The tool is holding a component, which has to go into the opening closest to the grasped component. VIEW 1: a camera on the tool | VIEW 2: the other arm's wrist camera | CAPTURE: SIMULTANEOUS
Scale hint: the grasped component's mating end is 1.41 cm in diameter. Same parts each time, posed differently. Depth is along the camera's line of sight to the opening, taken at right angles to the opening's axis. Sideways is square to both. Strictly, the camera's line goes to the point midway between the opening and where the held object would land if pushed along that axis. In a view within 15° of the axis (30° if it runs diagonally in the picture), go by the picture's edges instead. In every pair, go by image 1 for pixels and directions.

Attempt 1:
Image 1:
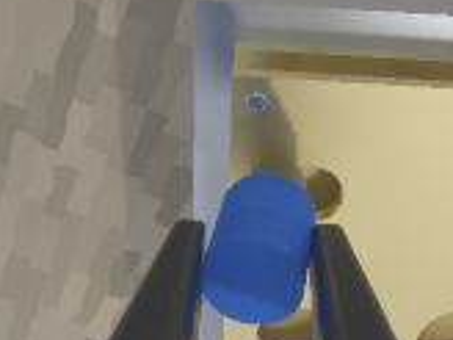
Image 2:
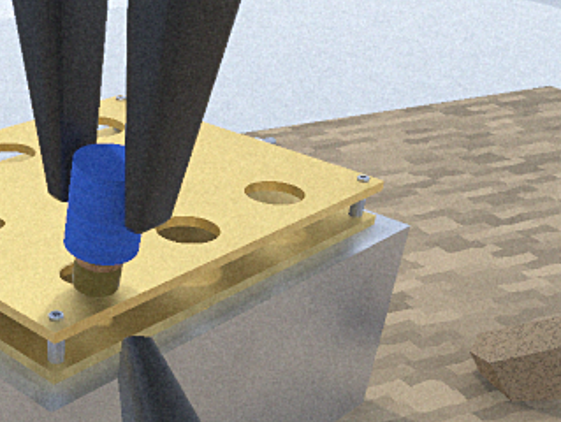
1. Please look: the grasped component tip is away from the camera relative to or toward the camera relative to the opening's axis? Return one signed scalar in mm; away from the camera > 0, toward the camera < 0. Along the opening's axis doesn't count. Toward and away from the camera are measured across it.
-4.7
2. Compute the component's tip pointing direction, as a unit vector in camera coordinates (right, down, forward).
[0.12, -0.63, 0.76]
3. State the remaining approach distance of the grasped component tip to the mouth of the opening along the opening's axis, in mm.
1.0 mm

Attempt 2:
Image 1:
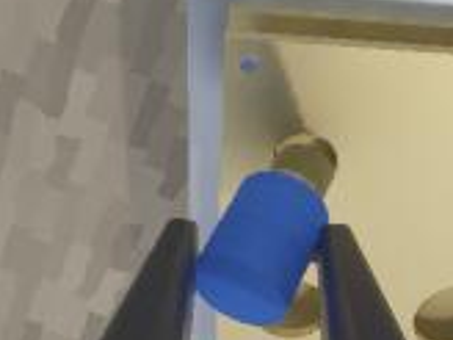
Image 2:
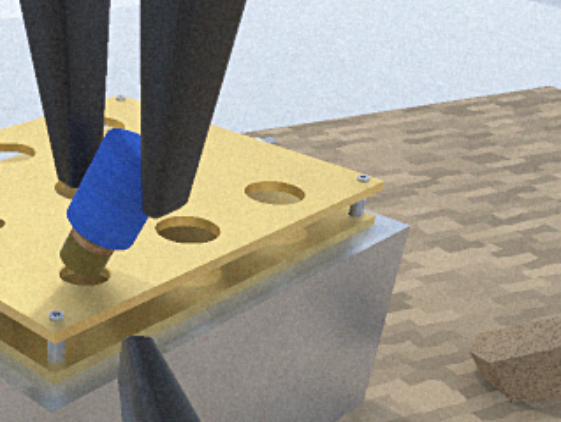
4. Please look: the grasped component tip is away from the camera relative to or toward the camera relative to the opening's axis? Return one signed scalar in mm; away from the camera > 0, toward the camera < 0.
-2.0
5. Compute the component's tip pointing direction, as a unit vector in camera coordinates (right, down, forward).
[0.38, -0.75, 0.54]
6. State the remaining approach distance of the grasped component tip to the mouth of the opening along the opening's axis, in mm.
4.1 mm

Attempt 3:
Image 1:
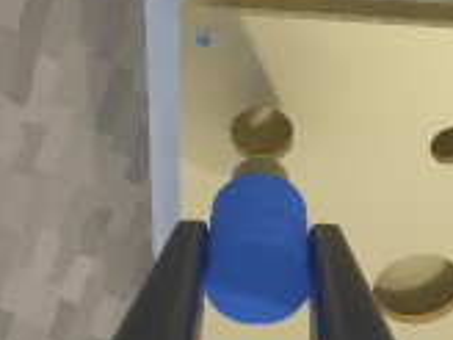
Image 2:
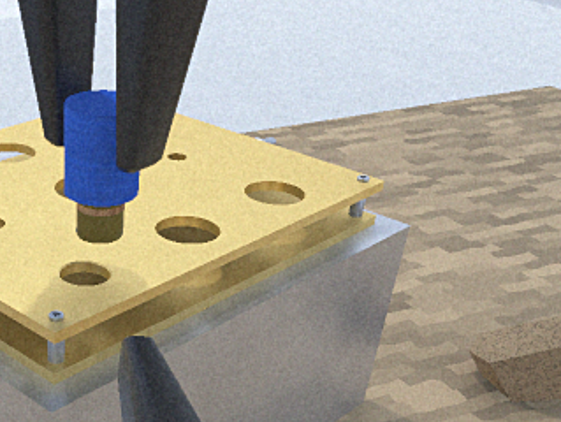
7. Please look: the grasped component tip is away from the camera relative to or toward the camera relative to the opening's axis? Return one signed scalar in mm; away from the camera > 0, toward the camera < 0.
+5.5
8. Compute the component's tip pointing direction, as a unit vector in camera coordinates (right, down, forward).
[0.00, -0.65, 0.76]
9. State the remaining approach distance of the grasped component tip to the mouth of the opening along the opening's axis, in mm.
11.2 mm

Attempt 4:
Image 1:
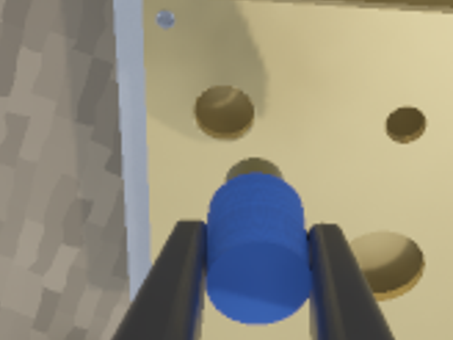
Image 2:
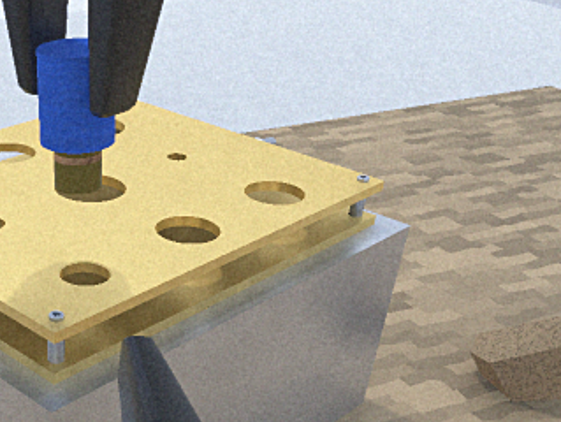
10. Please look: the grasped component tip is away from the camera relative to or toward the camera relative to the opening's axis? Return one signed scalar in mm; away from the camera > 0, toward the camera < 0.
+4.1
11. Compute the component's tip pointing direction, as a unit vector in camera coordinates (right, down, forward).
[-0.04, -0.63, 0.77]
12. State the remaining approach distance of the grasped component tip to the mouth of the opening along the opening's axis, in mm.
23.9 mm

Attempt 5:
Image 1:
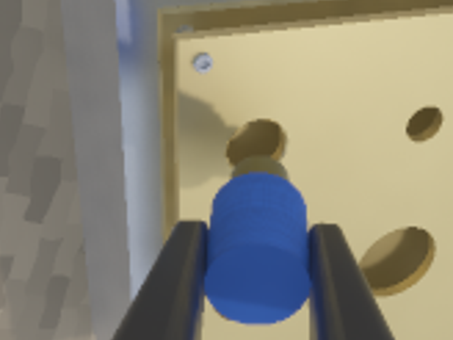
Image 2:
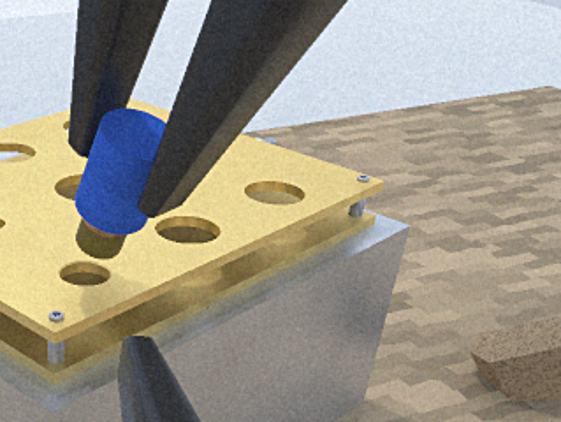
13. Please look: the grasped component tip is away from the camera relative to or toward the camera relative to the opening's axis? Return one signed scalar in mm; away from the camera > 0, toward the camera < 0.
+0.2
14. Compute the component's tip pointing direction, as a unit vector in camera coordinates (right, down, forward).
[0.00, -0.66, 0.76]
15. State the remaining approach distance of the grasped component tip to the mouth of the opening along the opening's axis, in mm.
10.3 mm
